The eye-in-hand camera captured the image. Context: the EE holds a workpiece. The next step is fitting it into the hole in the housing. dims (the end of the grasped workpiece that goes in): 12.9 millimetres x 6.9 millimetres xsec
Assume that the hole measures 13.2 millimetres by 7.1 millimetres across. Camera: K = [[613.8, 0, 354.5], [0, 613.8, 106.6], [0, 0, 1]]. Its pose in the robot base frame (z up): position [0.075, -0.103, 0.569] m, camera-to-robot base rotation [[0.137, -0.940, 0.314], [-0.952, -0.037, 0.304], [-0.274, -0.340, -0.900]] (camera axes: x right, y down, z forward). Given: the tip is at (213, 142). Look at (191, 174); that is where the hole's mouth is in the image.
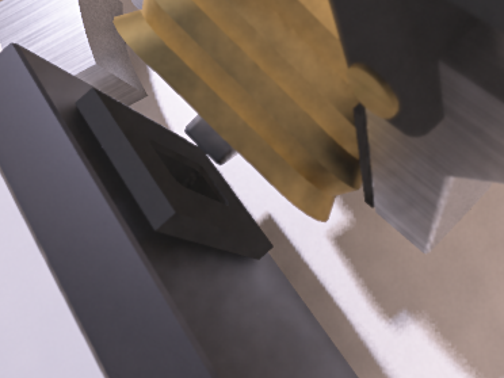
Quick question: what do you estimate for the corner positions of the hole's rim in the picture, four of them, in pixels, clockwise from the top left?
(151, 141), (202, 167), (228, 203), (178, 181)
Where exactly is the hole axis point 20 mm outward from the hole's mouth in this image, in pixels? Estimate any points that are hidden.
(302, 74)
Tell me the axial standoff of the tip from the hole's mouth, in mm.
4.8
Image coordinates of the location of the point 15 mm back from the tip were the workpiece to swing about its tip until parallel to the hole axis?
(295, 68)
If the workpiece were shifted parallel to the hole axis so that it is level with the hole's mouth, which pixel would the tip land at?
(186, 166)
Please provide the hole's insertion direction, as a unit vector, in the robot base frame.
[-0.74, 0.67, 0.00]
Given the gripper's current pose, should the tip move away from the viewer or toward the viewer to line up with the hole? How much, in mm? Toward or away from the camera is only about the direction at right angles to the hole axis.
1.1 mm toward
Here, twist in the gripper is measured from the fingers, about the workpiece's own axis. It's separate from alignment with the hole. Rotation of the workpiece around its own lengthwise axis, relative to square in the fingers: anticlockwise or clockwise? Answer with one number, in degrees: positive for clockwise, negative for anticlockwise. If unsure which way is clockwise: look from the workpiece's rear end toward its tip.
-28
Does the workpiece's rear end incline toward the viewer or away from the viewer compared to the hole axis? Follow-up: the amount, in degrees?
5° toward
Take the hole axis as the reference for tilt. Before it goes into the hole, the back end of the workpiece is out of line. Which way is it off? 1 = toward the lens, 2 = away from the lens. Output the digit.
1
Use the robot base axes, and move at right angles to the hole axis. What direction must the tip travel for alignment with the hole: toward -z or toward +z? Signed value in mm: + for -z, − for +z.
-0.3
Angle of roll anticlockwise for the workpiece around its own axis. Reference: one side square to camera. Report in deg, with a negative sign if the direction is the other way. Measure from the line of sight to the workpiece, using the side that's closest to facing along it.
-5
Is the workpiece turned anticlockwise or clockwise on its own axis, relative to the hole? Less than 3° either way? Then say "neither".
Anticlockwise
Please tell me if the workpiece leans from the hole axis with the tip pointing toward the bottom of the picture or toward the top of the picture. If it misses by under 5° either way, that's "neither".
neither
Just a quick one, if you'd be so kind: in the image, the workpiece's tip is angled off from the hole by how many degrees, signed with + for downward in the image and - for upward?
+4°
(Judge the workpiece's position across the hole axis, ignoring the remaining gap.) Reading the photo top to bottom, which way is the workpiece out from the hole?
Toward the top
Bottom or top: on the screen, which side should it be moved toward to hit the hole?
bottom
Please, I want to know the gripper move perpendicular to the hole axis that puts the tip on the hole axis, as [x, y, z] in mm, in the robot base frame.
[-1.1, -1.2, 0.3]
